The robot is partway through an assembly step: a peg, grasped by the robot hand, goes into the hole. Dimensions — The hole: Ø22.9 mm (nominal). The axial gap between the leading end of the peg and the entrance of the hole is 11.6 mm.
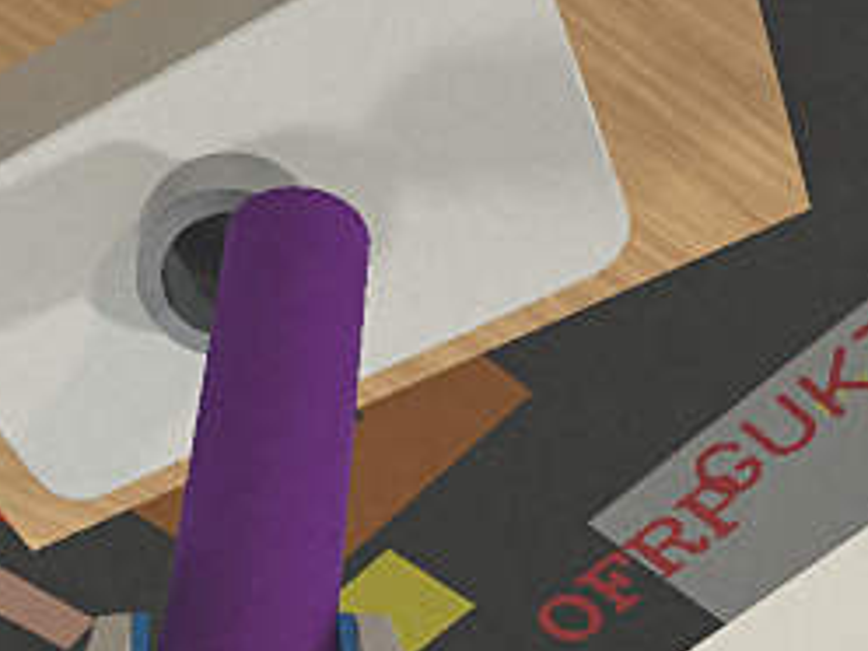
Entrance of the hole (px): (230,276)
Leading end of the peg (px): (297,241)
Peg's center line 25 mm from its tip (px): (282,368)
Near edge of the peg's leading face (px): (291,186)
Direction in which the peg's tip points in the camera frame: [0.13, -0.85, 0.50]
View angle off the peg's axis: 44.8°
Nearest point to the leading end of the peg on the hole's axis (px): (231,311)
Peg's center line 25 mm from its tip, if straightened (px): (308,324)
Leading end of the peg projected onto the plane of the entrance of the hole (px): (293,208)

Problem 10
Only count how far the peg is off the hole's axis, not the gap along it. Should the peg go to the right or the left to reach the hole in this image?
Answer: The left

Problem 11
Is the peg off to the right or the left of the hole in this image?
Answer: The right

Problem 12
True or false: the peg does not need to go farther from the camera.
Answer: False

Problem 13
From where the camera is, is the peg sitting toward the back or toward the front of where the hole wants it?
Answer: front

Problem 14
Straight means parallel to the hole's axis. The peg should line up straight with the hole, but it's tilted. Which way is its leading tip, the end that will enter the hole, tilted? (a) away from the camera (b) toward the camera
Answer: b
